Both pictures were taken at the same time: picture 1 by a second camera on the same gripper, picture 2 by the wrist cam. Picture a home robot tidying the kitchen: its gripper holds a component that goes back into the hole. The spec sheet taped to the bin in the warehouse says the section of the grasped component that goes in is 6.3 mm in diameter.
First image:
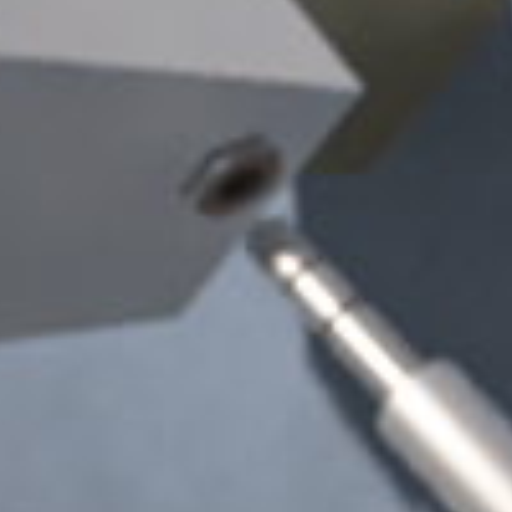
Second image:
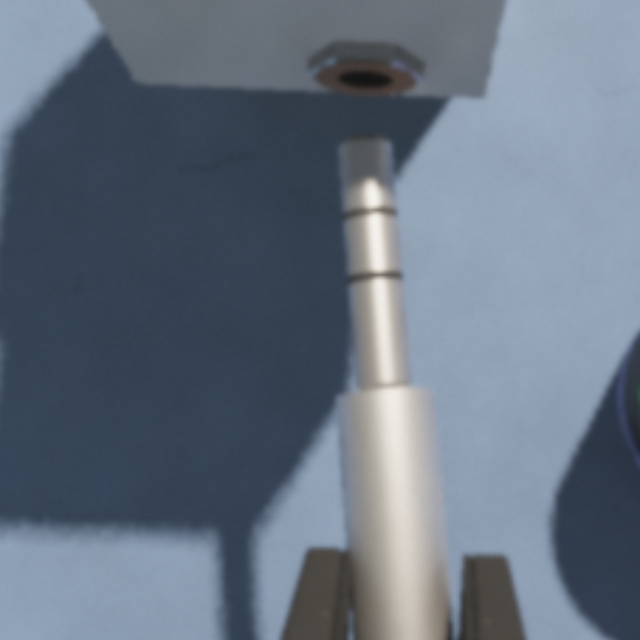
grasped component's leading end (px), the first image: (260, 230)
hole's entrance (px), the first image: (240, 184)
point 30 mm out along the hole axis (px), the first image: (368, 362)
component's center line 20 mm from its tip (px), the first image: (361, 337)
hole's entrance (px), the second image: (365, 79)
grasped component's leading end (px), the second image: (364, 139)
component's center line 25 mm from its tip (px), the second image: (380, 348)
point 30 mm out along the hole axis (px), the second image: (352, 322)
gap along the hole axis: 8.4 mm
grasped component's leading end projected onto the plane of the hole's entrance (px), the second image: (368, 72)
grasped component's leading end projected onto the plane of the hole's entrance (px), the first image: (226, 182)
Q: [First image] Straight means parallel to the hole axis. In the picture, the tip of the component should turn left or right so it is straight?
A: right
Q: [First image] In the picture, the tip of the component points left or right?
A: left
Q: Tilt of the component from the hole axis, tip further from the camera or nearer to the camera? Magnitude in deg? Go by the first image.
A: 3° further
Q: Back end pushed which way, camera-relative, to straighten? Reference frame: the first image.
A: Away from the camera.
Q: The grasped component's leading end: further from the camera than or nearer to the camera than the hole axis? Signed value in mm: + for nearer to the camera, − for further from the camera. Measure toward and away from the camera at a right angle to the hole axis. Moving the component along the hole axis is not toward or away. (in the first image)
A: 2.4
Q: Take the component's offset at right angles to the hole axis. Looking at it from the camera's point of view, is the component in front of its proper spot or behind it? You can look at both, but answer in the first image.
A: front
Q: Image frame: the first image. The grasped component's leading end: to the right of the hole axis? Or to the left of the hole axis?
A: left
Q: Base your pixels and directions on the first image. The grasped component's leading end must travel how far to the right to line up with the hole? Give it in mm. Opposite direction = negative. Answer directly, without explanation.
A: 1.2
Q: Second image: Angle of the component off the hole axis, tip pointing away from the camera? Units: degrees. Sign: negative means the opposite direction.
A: 0
